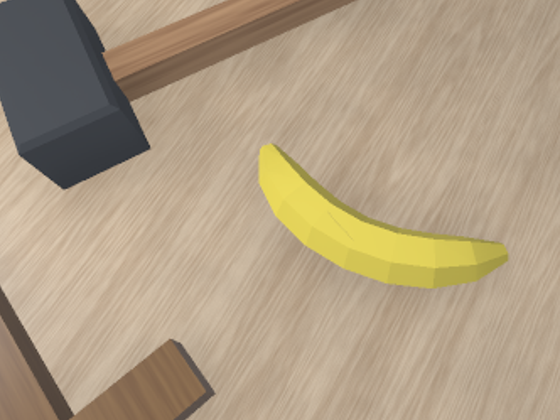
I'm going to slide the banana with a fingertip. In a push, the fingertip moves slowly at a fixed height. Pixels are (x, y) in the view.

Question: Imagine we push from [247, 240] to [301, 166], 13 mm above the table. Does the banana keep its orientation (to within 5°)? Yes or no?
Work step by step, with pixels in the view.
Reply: In the view, it goes mostly up.
The center of mass is at [362, 230].
The push's line passes left of the center of mass.
Pushing up, left of the center of mass, turns it clockwise.
Answer: No
